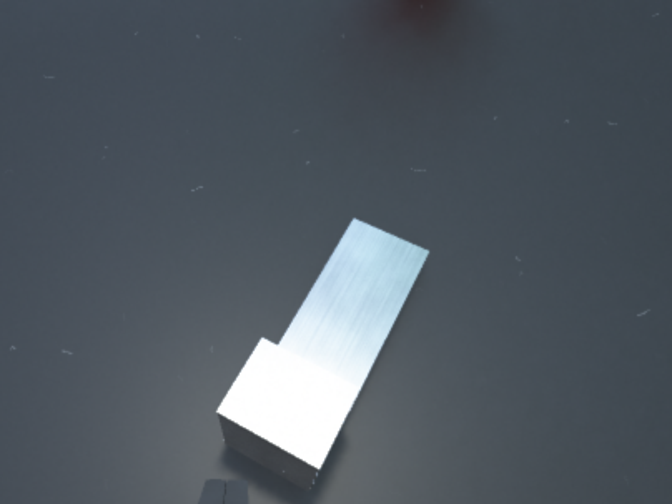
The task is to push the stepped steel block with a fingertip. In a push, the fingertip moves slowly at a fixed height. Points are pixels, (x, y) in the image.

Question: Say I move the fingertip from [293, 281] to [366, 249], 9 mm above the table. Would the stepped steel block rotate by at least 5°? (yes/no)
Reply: yes
